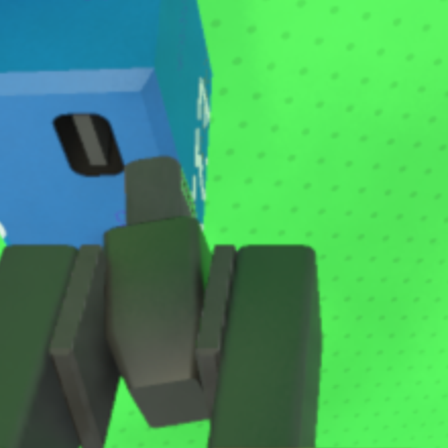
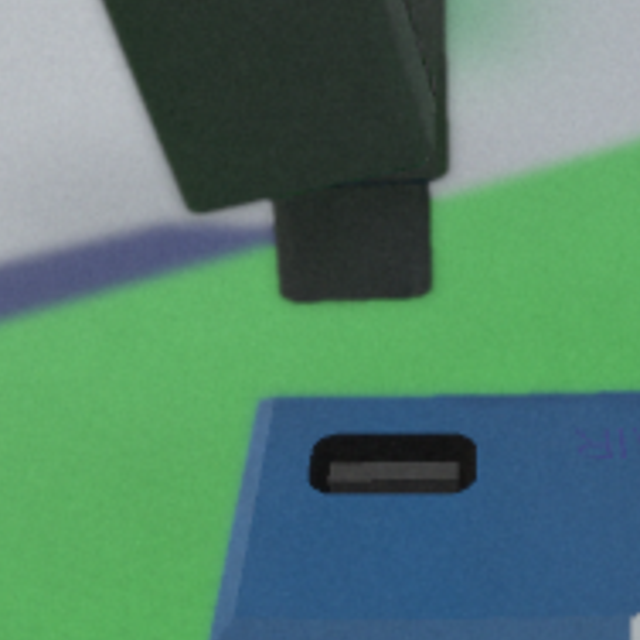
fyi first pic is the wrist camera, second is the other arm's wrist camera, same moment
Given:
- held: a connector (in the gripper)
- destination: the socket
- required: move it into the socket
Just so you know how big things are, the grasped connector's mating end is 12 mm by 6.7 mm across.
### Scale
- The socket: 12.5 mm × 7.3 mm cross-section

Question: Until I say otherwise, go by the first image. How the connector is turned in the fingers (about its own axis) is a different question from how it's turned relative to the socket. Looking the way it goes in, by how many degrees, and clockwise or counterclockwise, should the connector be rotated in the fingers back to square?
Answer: It should be rotated 4° clockwise back to square.
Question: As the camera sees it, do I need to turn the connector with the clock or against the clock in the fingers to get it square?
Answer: with
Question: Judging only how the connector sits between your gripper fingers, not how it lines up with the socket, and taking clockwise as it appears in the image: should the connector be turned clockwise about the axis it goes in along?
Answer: Yes
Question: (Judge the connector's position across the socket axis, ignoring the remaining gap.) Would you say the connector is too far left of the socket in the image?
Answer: No
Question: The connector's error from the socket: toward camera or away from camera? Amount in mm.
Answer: Toward camera, 6 mm.
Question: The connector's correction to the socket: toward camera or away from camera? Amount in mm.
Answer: Away from camera, 6 mm.
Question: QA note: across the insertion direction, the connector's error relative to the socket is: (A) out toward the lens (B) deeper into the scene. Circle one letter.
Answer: A
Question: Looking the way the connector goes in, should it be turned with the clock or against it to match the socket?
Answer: With it
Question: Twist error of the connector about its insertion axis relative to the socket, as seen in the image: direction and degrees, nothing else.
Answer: counterclockwise 4°
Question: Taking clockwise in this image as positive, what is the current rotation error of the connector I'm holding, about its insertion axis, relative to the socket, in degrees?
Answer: -4°
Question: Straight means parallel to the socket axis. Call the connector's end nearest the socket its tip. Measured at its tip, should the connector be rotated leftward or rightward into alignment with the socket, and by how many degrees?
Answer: Rightward, 6°
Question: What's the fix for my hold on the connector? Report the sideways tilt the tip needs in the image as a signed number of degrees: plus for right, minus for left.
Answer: 6°
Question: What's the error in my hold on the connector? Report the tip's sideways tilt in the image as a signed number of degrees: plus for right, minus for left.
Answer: -6°
